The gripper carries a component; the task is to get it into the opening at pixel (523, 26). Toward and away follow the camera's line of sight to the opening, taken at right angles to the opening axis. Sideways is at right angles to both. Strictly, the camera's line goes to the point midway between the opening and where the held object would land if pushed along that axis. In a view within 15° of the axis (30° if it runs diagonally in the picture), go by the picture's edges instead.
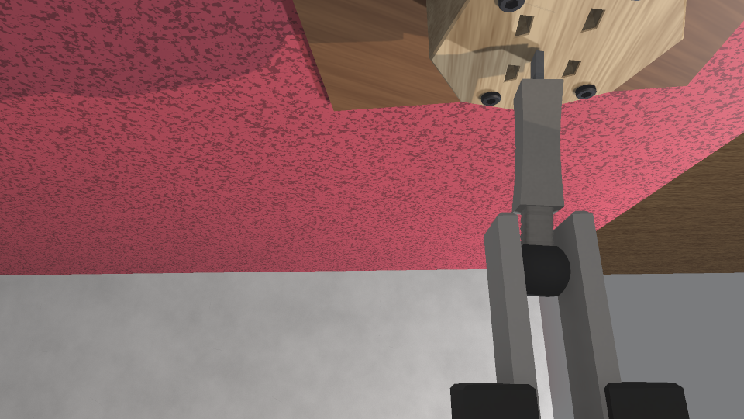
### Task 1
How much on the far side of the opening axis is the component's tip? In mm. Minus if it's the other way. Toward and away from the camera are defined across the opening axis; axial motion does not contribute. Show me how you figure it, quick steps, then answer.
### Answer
Tip at [537, 56], opening at [523, 26]
Gap along the axis ≈ 0.7 mm
Pushed straight in, it lands at [537, 54]
Its miss has a component of 30.3 px to the far side
Scale that way ≈ 2.35 px/mm
Offset = 30.3 / 2.35 = 12.9 mm
=> 12.9

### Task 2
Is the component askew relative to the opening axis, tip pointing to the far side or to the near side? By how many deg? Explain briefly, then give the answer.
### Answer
If it were straight, the component would be seen about 56° from end-on
It's seen about 62° from end-on
Its rear end leans 62 - 56 = 6° to the far side, so its tip points to the near side
=> near side, 6 deg

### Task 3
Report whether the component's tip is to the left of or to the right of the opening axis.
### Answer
right

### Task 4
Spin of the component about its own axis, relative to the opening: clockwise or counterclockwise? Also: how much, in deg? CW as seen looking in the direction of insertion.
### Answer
0 deg

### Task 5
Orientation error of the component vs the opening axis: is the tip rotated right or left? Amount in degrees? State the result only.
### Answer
right, 7 deg

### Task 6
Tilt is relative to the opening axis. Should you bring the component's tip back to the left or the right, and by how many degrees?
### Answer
The left, 7°

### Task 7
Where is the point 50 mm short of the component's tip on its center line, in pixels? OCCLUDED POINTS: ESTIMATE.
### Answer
[536, 240]

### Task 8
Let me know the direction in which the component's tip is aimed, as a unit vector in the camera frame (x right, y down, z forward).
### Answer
[0.07, -0.98, 0.19]

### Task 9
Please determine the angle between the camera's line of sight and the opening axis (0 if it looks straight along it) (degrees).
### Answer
52 deg

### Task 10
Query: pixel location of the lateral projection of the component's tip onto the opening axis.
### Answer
[524, 28]
